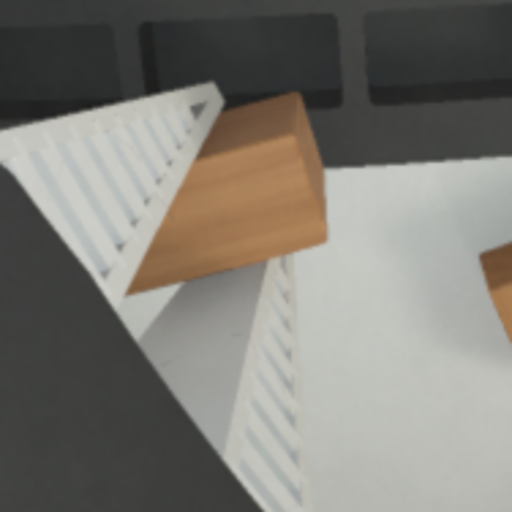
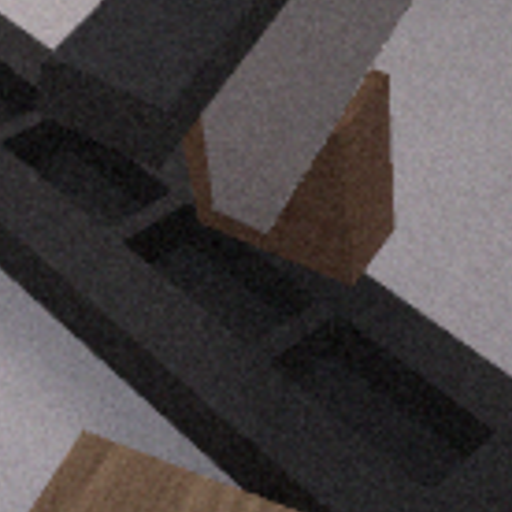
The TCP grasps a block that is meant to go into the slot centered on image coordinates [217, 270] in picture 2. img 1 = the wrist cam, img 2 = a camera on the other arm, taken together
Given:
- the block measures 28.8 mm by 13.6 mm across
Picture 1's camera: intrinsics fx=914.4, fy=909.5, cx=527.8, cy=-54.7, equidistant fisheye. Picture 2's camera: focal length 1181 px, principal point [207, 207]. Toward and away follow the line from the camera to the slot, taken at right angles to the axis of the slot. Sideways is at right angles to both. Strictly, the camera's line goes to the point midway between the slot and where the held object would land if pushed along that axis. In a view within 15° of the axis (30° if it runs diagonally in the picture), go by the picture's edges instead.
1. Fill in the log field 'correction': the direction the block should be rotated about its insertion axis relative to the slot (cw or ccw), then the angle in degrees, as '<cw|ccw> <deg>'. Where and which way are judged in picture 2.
cw 12
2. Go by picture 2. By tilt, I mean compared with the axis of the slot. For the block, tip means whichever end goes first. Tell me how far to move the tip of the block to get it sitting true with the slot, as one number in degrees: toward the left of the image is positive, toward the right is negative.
9°
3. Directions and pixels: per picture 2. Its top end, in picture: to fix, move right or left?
right
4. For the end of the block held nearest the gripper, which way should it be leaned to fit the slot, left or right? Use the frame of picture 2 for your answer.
right
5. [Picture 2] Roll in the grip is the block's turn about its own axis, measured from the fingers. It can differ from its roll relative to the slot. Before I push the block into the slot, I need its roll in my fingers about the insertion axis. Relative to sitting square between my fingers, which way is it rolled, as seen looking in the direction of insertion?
Clockwise
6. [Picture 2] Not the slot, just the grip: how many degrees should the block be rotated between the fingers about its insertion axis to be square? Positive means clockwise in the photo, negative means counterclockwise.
-10°
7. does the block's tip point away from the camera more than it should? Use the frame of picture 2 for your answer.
yes
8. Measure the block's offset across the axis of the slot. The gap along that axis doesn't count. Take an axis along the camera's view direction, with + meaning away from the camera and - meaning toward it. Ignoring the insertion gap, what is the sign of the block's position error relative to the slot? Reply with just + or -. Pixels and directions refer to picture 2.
+
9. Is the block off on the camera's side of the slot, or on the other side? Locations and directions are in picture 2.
the other side
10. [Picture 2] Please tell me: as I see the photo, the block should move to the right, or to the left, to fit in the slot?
To the left
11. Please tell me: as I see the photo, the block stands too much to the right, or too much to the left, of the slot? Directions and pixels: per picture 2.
Too much to the right
